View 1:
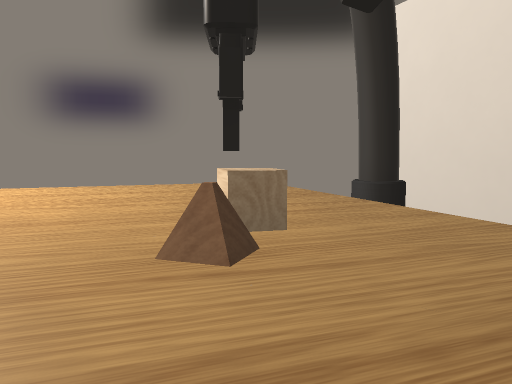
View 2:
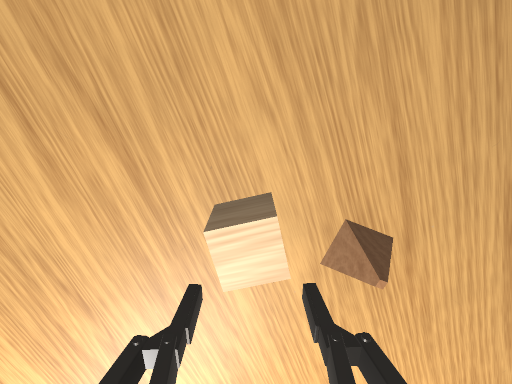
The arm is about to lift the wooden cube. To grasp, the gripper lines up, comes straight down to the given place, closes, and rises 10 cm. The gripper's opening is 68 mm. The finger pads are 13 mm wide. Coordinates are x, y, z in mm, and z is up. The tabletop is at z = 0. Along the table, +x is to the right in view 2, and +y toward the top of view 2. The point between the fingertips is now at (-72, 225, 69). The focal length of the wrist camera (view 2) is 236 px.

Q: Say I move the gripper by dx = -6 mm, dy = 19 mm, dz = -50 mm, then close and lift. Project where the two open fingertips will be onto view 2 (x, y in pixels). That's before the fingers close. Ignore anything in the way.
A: (205, 232) and (284, 231)

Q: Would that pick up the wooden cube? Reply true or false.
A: true
